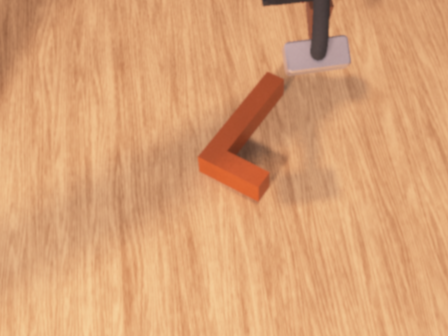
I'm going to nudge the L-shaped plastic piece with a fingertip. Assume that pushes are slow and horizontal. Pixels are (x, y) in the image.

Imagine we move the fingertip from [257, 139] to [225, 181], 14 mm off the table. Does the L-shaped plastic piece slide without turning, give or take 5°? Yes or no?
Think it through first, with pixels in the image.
In the image, it goes mostly down.
The center of mass is at [242, 137].
The push's line passes right of the center of mass.
Pushing down, right of the center of mass, turns it clockwise.
Answer: No
